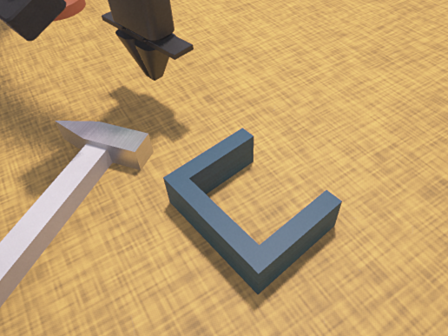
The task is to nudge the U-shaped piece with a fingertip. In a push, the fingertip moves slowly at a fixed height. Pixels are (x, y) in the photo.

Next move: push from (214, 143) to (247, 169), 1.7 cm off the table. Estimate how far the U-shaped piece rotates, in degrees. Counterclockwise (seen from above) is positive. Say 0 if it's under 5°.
-17
